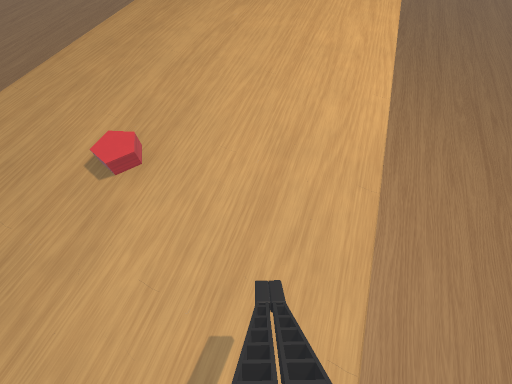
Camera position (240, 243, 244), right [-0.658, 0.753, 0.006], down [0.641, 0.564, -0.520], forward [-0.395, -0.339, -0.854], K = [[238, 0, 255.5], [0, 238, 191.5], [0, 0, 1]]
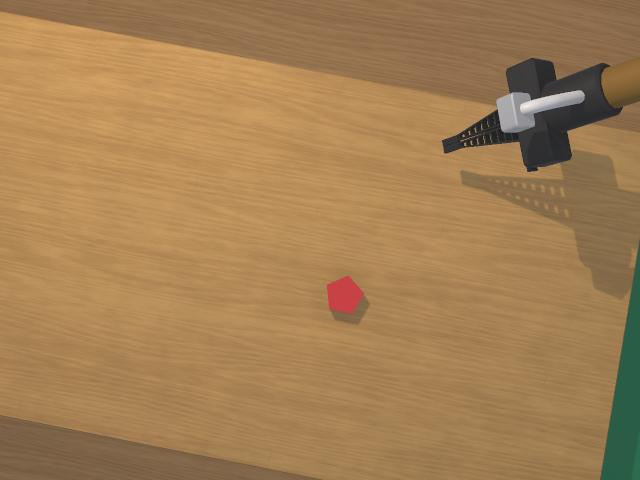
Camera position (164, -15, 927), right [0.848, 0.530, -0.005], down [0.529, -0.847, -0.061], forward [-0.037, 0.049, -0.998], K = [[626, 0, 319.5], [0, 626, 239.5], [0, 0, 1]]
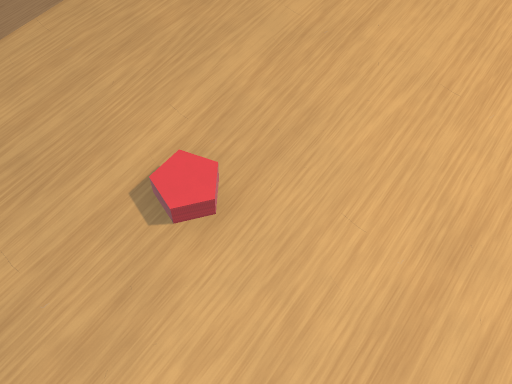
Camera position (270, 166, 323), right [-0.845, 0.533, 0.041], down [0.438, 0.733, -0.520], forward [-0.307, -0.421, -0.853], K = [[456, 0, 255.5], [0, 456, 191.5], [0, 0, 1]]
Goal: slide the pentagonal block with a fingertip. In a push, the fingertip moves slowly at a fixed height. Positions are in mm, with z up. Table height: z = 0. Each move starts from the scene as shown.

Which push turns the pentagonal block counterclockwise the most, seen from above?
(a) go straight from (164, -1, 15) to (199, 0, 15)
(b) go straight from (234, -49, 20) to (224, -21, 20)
(b)

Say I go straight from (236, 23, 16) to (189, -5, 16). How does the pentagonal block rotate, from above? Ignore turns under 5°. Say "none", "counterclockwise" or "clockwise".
counterclockwise

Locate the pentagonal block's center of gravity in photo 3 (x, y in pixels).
(187, 186)

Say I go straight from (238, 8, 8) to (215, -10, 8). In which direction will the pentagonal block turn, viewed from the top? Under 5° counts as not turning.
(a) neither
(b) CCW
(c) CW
a
